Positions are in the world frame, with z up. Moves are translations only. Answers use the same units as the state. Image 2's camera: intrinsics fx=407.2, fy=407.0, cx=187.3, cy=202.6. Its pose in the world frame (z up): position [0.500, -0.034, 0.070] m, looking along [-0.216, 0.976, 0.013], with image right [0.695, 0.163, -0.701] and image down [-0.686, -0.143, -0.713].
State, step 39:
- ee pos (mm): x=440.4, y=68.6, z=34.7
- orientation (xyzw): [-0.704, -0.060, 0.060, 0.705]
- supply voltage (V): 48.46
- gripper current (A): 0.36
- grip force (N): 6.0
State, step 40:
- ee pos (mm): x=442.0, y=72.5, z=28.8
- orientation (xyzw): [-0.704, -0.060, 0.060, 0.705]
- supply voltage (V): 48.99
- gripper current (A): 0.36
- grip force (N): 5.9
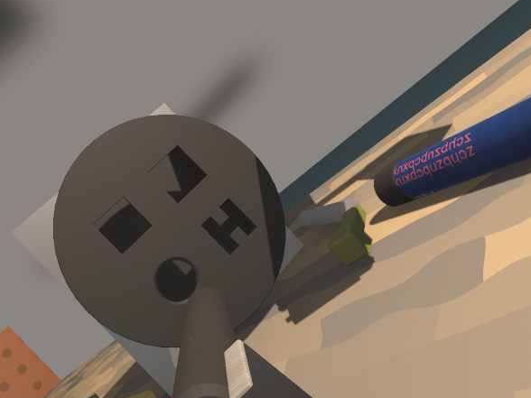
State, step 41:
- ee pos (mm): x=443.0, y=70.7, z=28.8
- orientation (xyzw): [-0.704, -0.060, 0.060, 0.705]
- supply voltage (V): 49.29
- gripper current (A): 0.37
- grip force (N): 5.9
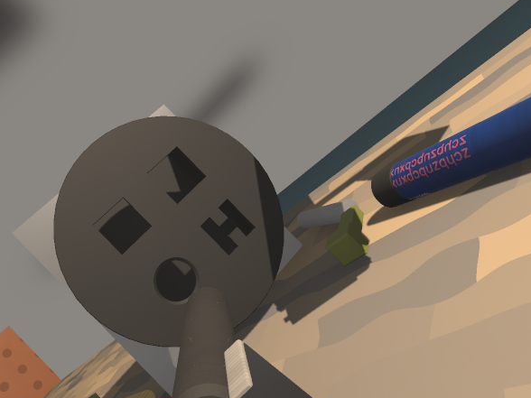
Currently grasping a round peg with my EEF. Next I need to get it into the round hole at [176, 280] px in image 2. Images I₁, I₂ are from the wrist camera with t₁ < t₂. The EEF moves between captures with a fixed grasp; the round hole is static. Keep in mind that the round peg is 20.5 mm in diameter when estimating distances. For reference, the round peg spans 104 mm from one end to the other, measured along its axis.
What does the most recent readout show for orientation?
[-0.704, -0.060, 0.060, 0.705]

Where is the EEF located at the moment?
x=443.0, y=70.7, z=28.8

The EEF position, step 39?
x=440.4, y=68.6, z=34.7

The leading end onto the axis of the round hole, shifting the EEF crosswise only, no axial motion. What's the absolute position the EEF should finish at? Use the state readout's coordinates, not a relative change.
x=442.3, y=70.3, z=47.8

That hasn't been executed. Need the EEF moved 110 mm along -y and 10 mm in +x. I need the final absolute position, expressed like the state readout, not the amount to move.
x=453.0, y=-39.3, z=28.8
